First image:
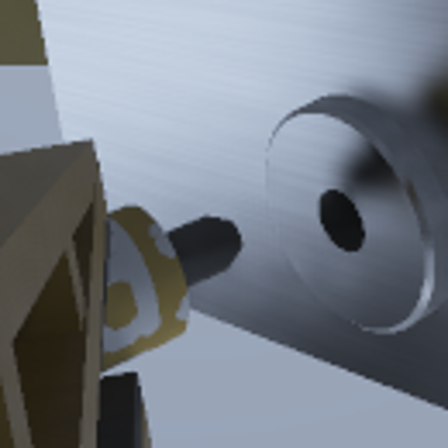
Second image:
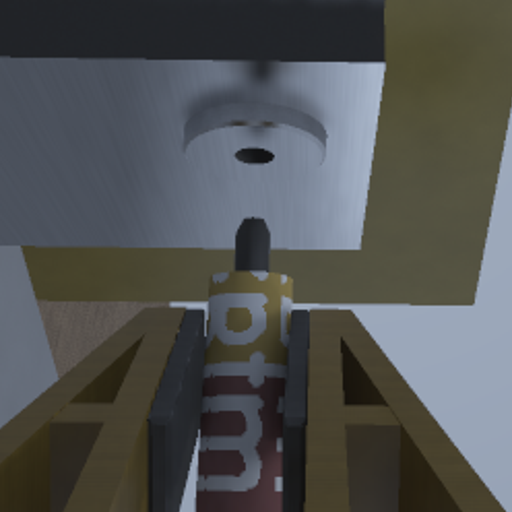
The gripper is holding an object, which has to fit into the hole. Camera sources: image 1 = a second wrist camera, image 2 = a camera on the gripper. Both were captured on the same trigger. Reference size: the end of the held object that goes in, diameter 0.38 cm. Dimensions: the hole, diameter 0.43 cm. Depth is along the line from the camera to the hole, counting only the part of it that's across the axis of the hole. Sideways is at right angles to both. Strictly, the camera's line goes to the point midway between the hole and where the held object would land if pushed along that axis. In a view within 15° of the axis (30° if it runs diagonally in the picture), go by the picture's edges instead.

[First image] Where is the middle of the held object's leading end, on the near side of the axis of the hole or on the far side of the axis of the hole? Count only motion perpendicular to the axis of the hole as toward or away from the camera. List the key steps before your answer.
The first image: leading end at [232, 235], hole at [341, 220]
The second image: leading end at [253, 219], hole at [254, 156]
Let g be the gap along the axis, d the offset away from the first image's camera, and s the offset downward in the first image
s ≈ -2.3 mm
In the first image it looks 6.8 mm out along the axis: 0.8 g + 0.6 d + 0.01 s = 6.8
In the second image it looks 0.3 mm across the axis (right is positive): 0.53 d + 0.85 s = 0.3
Solving: g = 5.3 mm, d = 4.3 mm
Answer: far side

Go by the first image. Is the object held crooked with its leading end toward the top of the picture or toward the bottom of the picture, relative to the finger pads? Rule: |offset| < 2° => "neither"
neither

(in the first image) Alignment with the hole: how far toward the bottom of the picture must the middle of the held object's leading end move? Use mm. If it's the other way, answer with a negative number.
2.3
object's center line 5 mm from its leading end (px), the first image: [169, 263]
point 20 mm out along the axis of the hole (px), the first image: [97, 349]
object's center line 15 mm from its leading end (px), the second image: [247, 364]
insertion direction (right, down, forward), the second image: [0.01, -0.85, 0.52]
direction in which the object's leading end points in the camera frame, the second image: [0.01, -0.90, 0.43]
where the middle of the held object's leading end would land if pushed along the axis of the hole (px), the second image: [256, 174]
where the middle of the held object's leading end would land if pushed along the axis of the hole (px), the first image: [291, 206]

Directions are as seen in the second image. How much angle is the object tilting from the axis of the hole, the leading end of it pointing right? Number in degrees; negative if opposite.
0
